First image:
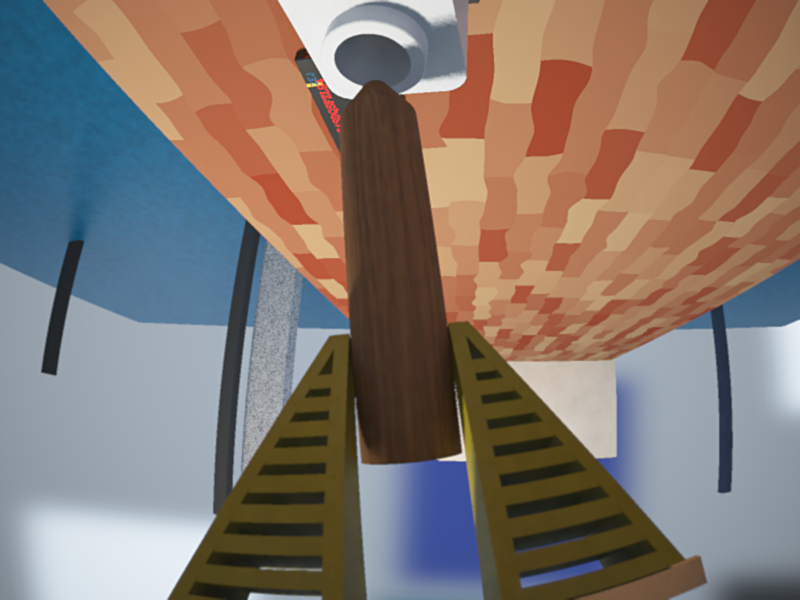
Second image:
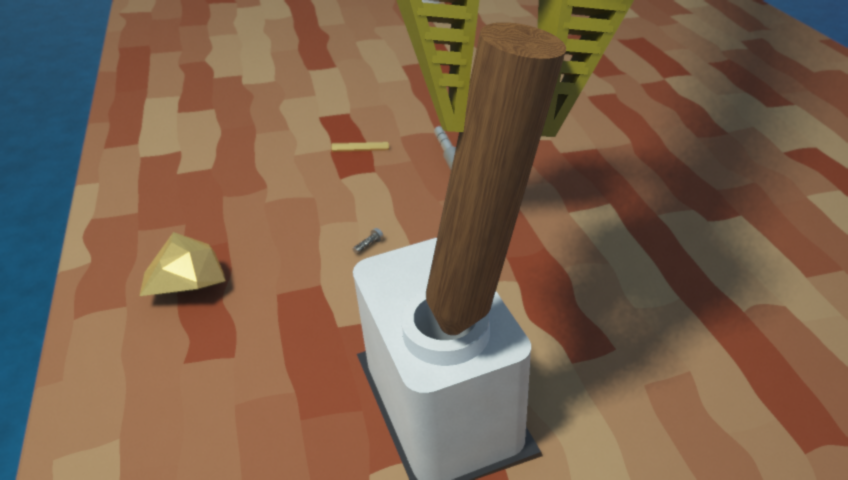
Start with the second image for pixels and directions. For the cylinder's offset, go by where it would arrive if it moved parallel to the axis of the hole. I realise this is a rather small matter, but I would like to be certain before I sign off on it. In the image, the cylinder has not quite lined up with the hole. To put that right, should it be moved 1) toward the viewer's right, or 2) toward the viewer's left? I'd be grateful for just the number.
2
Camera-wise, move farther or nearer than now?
Farther
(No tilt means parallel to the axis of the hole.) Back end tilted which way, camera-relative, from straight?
Away from the camera.
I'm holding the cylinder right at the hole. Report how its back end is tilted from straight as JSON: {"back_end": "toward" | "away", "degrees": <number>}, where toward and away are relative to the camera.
{"back_end": "away", "degrees": 2.4}
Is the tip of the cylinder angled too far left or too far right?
Too far left
